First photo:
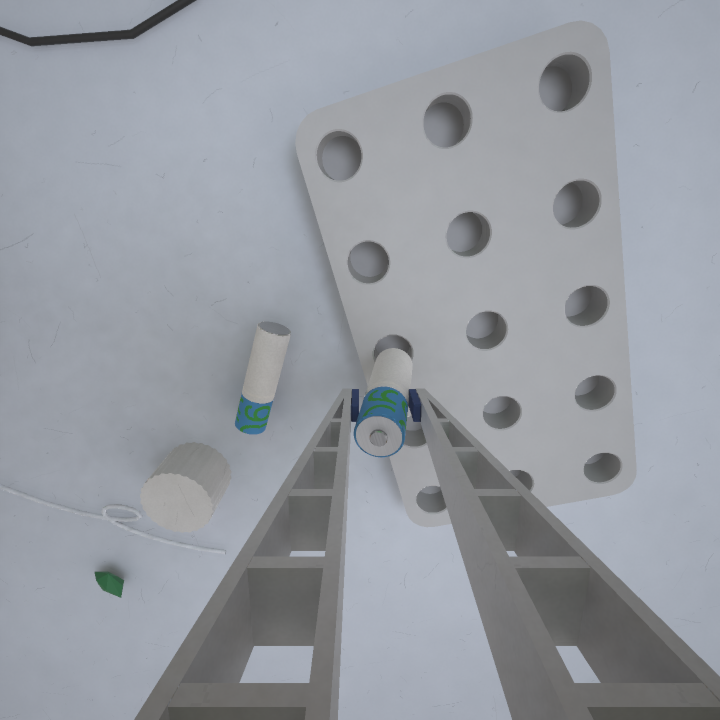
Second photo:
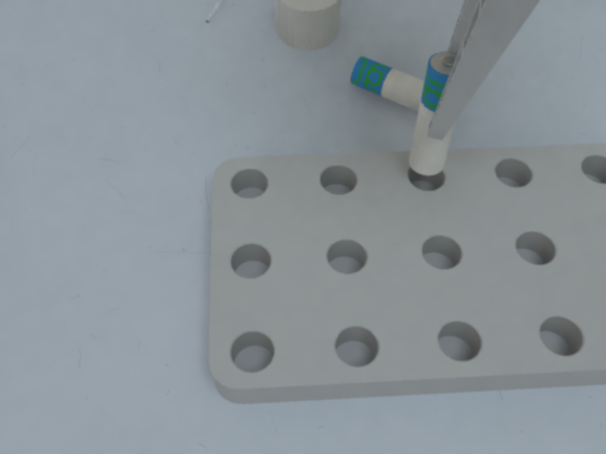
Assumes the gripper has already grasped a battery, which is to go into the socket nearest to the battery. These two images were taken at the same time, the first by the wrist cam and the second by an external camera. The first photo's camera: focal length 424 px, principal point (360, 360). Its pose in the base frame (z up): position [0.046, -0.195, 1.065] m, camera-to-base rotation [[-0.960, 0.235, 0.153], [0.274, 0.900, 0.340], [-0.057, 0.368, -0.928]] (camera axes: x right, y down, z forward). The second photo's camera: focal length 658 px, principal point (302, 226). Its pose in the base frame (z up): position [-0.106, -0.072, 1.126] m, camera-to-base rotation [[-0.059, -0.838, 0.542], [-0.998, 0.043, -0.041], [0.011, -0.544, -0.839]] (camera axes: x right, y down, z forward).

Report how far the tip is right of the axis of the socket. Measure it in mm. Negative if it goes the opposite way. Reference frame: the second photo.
-2
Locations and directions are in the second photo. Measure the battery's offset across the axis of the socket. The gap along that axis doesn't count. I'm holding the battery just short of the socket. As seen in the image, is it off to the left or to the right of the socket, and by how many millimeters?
To the left, 2 mm
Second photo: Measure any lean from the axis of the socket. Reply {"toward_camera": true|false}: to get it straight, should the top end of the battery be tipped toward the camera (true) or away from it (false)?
{"toward_camera": true}
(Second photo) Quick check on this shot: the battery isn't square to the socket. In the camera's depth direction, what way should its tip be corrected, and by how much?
Away from the camera, 6°
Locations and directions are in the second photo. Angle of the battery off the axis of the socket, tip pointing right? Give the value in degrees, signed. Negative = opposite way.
2
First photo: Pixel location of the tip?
(393, 365)
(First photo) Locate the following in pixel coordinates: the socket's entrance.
(393, 353)
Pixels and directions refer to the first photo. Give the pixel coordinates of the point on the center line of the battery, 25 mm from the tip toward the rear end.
(387, 395)
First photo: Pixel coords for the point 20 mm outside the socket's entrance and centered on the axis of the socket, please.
(393, 373)
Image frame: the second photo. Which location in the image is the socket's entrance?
(426, 175)
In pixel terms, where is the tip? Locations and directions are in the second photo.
(426, 163)
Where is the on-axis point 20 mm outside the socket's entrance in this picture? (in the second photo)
(435, 144)
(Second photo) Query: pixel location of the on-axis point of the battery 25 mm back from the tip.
(436, 117)
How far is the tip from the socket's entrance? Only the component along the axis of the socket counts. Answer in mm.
8 mm
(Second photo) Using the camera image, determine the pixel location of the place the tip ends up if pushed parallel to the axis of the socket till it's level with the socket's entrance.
(423, 175)
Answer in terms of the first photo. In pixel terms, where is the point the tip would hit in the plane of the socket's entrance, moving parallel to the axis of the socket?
(393, 357)
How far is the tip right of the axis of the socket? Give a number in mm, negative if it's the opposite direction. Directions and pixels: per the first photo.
0
